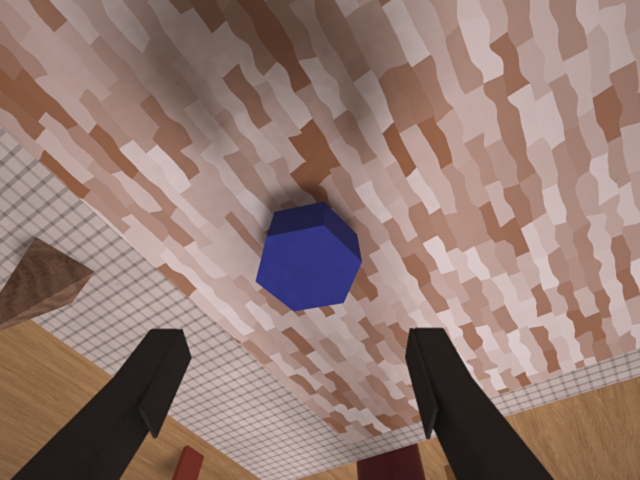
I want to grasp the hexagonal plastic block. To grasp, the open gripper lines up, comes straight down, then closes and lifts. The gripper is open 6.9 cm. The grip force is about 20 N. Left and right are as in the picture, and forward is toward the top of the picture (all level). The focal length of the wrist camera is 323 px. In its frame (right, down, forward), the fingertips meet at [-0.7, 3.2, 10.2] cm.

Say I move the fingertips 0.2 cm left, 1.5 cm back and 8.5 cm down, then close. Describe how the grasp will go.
It's held firmly, and lifts cleanly.
